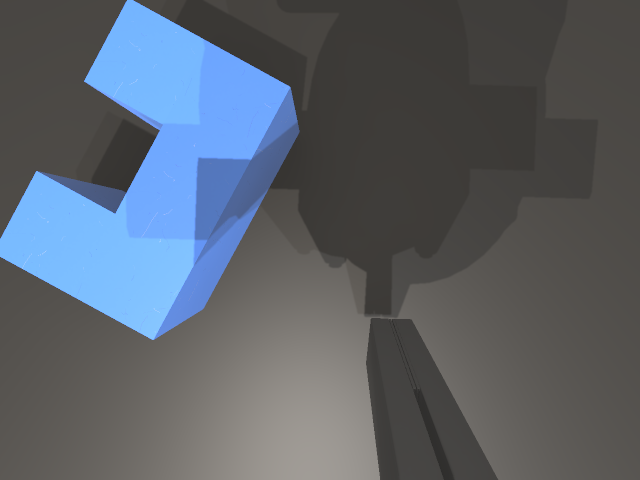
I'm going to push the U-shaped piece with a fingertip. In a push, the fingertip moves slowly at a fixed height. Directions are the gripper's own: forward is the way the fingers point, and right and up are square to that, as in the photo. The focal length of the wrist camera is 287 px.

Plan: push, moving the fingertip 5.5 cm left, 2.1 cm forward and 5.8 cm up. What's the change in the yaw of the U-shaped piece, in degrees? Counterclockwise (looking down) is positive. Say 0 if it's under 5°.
30
